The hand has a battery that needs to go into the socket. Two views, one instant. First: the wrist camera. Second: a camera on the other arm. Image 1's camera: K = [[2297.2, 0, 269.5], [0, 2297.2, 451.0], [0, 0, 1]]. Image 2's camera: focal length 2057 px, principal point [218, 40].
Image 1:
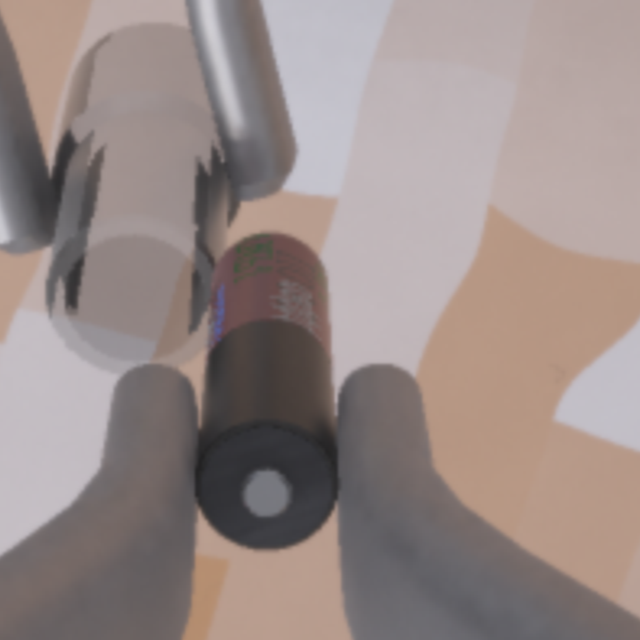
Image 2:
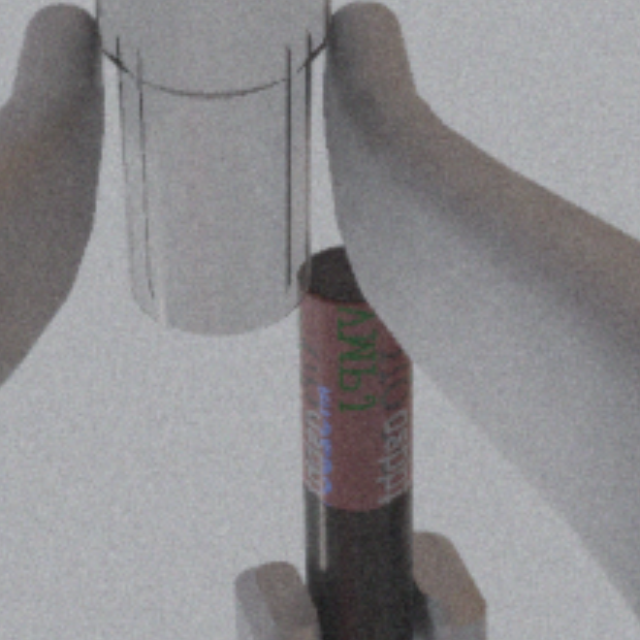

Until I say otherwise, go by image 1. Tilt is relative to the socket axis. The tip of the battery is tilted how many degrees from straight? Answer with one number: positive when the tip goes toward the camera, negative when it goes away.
-7°
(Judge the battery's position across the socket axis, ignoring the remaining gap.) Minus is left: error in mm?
12.1 mm
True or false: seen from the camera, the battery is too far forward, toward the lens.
True
